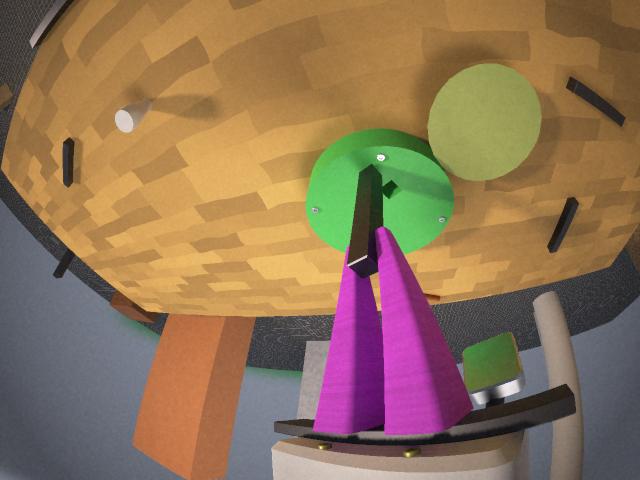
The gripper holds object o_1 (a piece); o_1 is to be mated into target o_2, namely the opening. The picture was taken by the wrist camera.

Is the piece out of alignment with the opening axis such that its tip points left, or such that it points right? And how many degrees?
Right, 3°
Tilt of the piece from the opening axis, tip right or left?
Right
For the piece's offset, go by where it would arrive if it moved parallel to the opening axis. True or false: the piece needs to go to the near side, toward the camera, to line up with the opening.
False
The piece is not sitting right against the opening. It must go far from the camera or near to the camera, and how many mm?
Far from the camera, by 17.8 mm.
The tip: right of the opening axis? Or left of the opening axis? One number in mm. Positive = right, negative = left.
-12.0
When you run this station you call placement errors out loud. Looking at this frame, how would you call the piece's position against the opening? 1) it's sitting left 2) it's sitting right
1
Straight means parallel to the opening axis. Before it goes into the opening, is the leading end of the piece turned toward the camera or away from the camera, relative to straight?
away
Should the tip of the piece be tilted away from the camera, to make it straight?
No
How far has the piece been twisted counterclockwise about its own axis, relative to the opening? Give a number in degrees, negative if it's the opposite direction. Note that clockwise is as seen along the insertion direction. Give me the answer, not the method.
-4
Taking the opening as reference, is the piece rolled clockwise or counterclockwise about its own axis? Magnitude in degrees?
Clockwise, 4°
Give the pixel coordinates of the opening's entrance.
(390, 189)
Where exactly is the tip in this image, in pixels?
(370, 173)
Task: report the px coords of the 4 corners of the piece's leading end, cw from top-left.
(360, 172), (371, 164), (380, 174), (369, 182)
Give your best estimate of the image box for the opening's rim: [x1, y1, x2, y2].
[378, 180, 402, 199]
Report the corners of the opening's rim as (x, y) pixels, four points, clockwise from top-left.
(378, 189), (391, 180), (402, 190), (389, 199)
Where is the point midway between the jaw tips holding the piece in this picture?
(367, 237)
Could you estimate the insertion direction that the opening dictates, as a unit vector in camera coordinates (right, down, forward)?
[0.10, -0.76, 0.65]
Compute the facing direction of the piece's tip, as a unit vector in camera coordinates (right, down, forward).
[0.18, -0.68, 0.71]
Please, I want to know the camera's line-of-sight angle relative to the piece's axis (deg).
28°
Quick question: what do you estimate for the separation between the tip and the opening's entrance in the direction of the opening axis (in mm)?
2.2 mm
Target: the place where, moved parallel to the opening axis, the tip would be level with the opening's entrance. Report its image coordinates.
(370, 171)
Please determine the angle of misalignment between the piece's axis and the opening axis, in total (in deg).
8°
